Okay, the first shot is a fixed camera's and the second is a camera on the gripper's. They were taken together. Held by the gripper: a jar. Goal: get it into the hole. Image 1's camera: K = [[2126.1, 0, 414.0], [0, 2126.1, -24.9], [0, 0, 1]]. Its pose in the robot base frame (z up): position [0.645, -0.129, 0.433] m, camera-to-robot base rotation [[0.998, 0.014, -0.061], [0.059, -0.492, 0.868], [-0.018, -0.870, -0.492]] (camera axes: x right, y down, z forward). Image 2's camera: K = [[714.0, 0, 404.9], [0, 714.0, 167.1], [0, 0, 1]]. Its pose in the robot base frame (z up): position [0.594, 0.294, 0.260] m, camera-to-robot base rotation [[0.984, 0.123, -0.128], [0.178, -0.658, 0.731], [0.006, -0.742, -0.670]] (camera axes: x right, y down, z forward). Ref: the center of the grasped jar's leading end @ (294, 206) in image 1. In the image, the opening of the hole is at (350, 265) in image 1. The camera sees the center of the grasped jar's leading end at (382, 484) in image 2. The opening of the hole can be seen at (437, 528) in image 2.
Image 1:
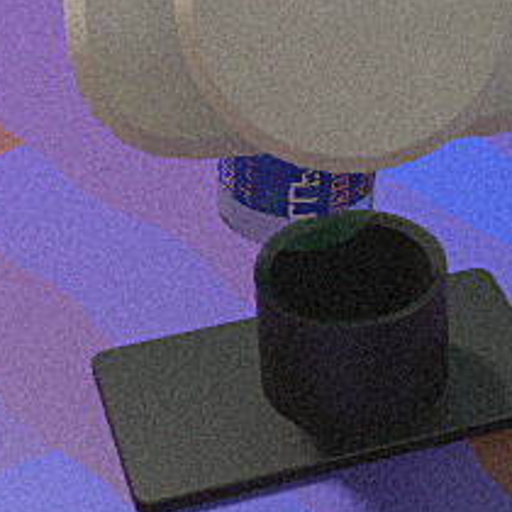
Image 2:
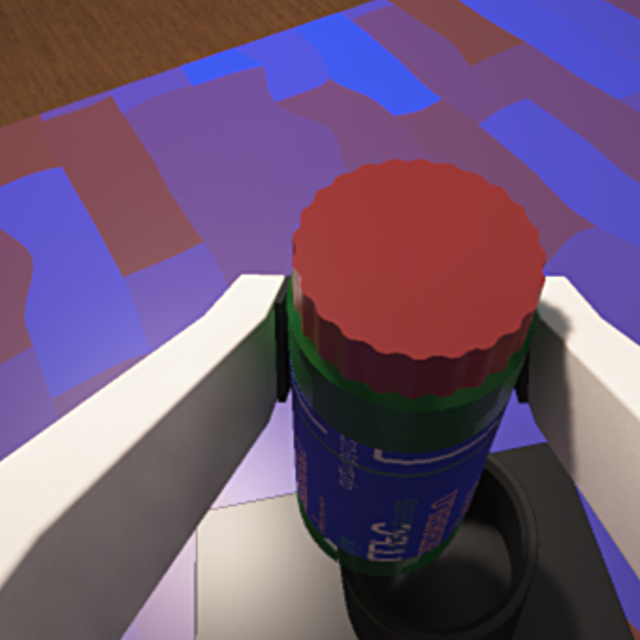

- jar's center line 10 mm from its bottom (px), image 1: (296, 178)
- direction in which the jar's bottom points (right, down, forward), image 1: [-0.07, 0.85, 0.52]
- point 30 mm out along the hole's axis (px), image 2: (441, 481)
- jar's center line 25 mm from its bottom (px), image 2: (389, 443)
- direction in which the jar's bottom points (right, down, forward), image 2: [-0.09, 0.71, 0.69]
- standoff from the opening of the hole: 20.6 mm
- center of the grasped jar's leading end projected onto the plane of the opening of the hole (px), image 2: (383, 516)
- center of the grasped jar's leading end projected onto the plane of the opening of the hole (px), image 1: (297, 262)

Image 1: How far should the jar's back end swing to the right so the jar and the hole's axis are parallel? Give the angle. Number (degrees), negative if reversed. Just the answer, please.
-5

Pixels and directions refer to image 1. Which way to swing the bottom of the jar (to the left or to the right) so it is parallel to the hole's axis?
right

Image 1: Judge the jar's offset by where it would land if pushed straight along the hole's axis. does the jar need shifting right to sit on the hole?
yes

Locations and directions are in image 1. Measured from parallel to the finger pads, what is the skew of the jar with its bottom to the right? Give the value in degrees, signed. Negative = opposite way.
-5

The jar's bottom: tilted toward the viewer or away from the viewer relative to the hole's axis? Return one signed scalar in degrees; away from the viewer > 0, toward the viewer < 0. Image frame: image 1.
2

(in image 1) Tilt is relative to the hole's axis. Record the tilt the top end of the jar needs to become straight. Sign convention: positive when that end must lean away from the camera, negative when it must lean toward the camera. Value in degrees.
2°

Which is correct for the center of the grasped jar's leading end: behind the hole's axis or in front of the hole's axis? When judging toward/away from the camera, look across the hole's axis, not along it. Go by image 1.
behind

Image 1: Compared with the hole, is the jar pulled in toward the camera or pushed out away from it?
Pushed out
